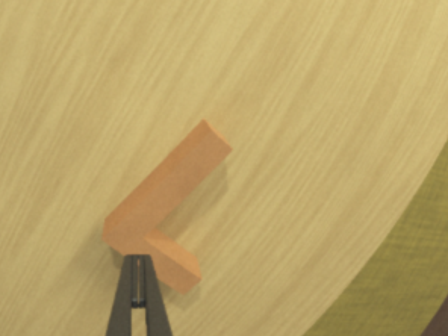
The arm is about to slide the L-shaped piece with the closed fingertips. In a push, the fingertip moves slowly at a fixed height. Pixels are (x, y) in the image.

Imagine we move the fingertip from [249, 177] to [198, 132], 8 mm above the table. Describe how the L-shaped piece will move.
It slides, and turns counterclockwise by about 20° (seen from above).
